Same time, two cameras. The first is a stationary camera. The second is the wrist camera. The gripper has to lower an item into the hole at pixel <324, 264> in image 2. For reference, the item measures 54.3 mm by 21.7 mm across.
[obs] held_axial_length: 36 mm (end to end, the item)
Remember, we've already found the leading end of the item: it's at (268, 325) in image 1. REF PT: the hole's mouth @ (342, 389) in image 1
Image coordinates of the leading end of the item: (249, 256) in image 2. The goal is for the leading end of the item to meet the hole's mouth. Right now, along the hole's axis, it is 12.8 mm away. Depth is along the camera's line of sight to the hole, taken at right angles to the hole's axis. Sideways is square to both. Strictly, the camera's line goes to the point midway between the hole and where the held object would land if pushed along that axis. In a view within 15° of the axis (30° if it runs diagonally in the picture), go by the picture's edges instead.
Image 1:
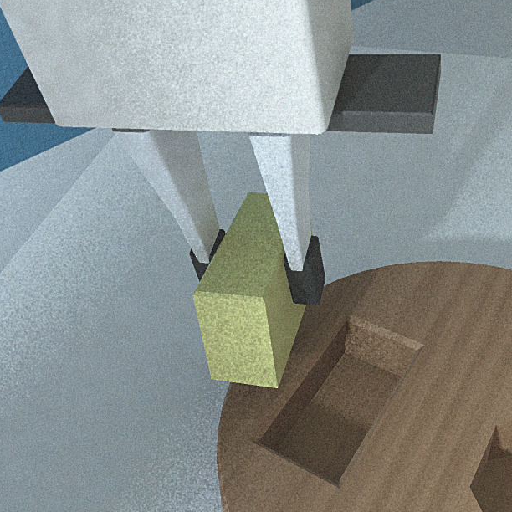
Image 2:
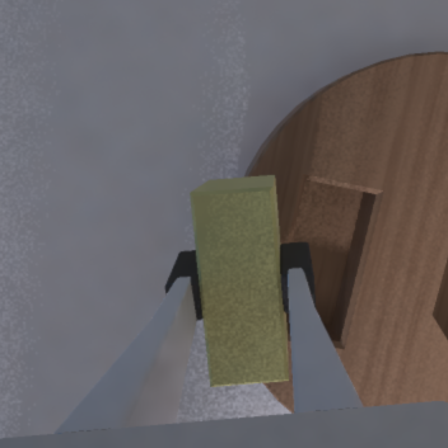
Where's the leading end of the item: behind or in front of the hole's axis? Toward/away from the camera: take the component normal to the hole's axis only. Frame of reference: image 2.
in front
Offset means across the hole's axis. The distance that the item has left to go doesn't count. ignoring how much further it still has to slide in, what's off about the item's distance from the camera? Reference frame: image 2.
it's too close
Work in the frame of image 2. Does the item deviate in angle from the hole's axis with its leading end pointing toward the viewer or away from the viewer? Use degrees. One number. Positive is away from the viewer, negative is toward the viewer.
+3
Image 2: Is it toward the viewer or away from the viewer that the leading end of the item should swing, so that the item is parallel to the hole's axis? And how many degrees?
3 degrees toward
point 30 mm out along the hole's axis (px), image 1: (345, 325)
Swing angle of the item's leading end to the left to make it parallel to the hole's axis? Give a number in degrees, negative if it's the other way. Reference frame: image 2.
+5
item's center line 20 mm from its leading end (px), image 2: (245, 272)
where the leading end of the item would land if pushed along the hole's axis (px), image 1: (269, 351)
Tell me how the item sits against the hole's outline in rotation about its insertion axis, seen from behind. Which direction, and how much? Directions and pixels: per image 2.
Counterclockwise, 17 degrees
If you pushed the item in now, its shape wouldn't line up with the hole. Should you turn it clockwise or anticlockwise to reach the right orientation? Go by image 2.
Turn it clockwise.
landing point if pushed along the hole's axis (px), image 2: (248, 246)
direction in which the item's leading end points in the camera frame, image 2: [-0.03, -0.14, 0.99]
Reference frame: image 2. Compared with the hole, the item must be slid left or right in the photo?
Right
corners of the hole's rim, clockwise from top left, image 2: (306, 180), (377, 195), (341, 344), (272, 333)
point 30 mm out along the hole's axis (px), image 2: (342, 292)
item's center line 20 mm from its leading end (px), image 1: (261, 279)
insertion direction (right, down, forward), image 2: [-0.13, -0.16, 0.98]
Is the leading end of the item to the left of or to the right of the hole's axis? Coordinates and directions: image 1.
left
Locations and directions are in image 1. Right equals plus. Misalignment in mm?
-24.9 mm
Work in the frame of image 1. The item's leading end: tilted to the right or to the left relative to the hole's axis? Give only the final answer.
right
